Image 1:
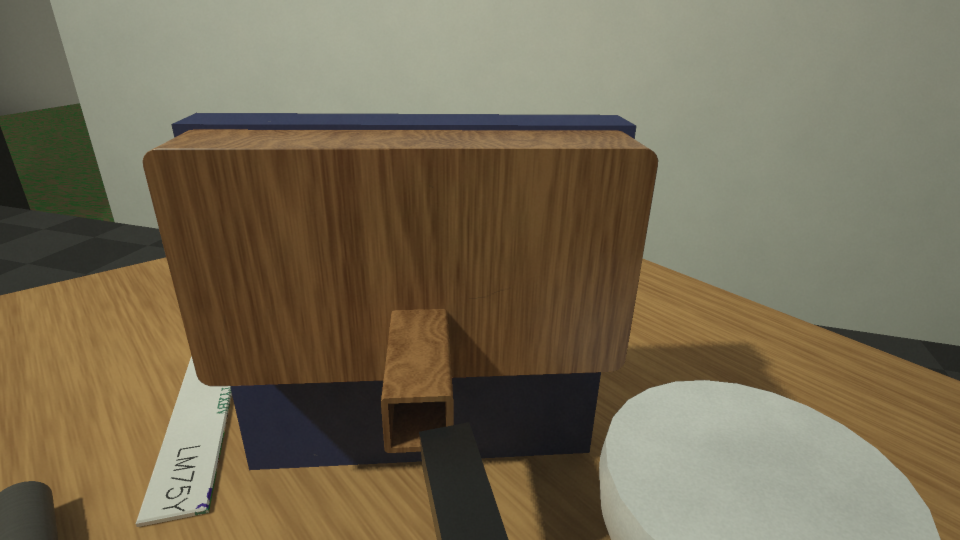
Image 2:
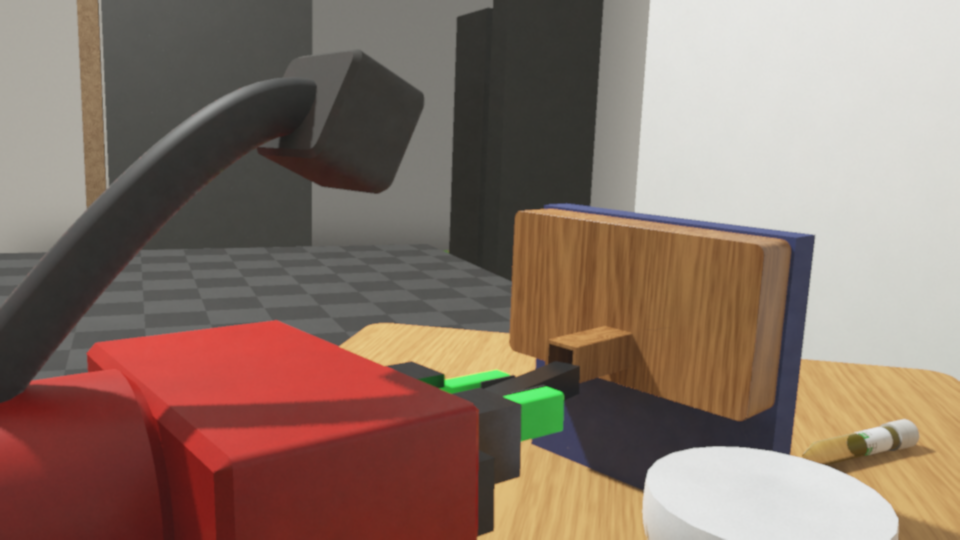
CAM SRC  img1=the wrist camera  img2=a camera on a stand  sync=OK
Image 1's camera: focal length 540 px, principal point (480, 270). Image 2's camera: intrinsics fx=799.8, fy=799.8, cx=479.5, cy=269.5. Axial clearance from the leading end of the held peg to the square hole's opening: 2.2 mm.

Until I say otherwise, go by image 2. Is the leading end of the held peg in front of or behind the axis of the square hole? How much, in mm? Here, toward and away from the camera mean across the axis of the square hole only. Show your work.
Image 2: tip at (567, 377), square hole at (560, 362)
Image 1: tip at (445, 446), square hole at (418, 425)
Let g be the gap along the axis, d the offset away from image 2's camera, and s the offset downward in image 2
s ≈ 5.9 mm
In image 2 it looks -1.0 mm out along the axis: 0.67 g + 0.74 d - 0.01 s = -1.0
In image 1 it looks 5.6 mm across the axis (right is positive): -0.88 d + 0.48 s = 5.6
Solving: g = 2.1 mm, d = -3.1 mm
So: in front, 3.1 mm
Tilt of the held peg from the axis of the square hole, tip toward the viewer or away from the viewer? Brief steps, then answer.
Tip at (567, 377)
10 mm back along its center line: (552, 383)
If it were straight, that would be at (548, 382)
The difference has a component of 3.0 px toward the viewer
At about 2.11 px/mm, that's 3.0 / 2.11 = 1.4 mm
Its rear end leans asin(1.4 / 10) = 8° that way, so its tip points away from the viewer
So: away
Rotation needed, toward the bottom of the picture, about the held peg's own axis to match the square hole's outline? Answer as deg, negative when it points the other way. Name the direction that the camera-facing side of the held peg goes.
3
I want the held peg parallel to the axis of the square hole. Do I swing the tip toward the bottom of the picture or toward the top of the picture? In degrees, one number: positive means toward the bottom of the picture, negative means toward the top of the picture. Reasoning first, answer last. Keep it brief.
Tip at (567, 377)
10 mm back along its center line: (552, 383)
If it were straight, that would be at (548, 382)
The difference has a component of 1.8 px toward the bottom of the picture
At about 2.91 px/mm, that's 1.8 / 2.91 = 0.6 mm
Its rear end leans asin(0.6 / 10) = 3° that way, so its tip points toward the top of the picture
So: 3
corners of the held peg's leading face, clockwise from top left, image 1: (419, 431), (469, 422), (470, 459), (422, 469)
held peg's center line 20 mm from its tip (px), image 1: (467, 529)
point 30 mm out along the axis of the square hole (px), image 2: (502, 377)
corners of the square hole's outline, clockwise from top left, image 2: (548, 343), (573, 350), (571, 381), (547, 373)
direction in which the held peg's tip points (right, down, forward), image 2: [0.60, -0.11, 0.79]
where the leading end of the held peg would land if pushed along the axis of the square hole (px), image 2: (571, 376)
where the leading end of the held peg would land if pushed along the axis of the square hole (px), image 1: (445, 438)
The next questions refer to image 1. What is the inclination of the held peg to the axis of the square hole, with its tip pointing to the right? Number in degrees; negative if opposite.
-9
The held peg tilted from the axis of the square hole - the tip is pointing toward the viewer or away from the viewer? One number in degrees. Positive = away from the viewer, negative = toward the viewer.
0
